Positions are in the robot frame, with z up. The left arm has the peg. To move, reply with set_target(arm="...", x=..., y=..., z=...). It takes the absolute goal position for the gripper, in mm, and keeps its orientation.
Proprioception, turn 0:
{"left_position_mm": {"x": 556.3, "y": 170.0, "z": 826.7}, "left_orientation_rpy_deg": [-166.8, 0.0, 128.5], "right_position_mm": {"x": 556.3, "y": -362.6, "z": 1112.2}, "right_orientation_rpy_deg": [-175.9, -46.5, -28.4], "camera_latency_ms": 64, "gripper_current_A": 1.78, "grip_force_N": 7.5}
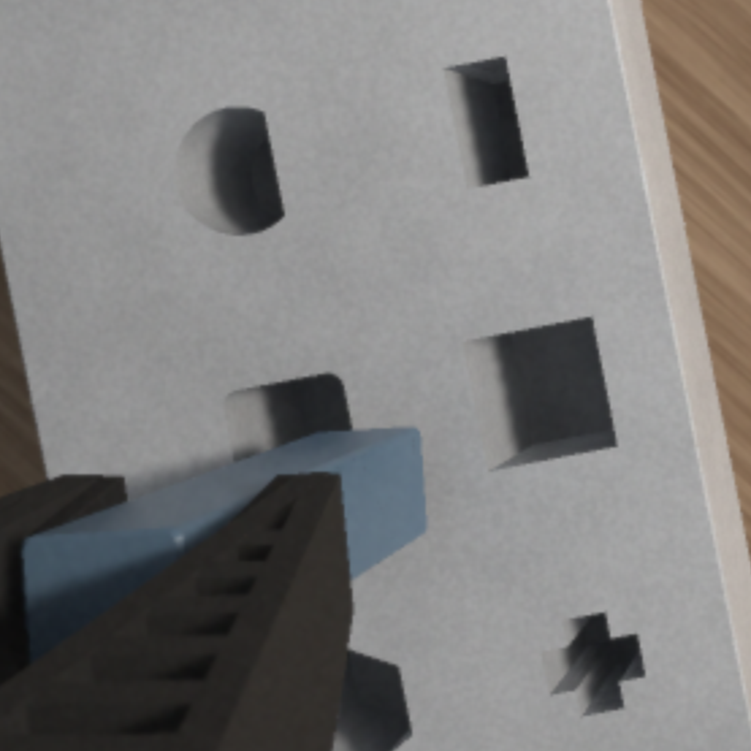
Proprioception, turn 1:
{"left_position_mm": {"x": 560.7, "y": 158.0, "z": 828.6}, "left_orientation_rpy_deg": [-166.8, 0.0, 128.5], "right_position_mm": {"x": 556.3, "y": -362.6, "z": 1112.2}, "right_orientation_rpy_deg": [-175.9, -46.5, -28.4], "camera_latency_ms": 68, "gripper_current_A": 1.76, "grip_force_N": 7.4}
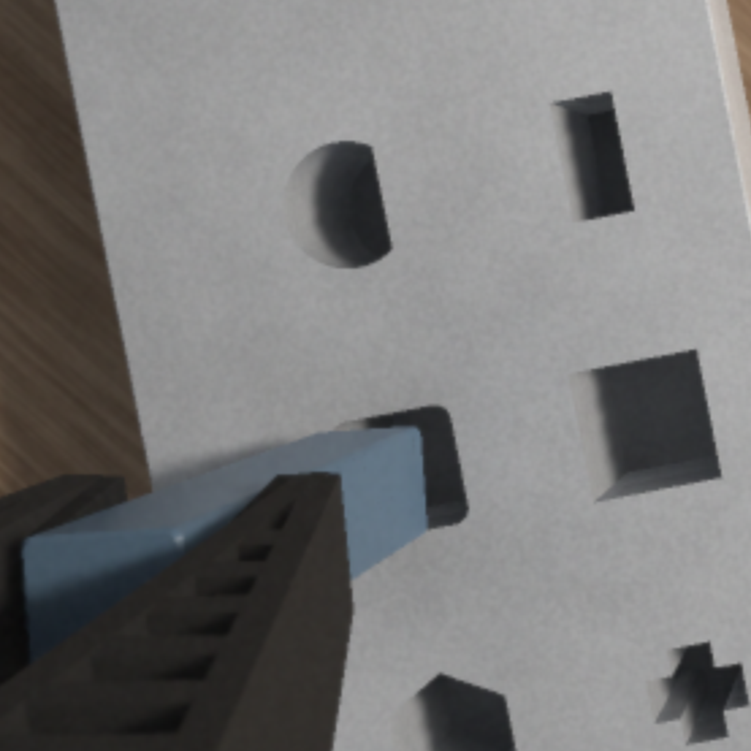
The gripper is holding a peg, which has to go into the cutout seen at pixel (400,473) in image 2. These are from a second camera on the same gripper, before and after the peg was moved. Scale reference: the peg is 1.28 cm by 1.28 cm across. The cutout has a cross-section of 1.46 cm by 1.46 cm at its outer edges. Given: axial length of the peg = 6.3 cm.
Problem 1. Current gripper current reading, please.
1.76 A
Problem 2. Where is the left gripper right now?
{"x": 560.7, "y": 158.0, "z": 828.6}
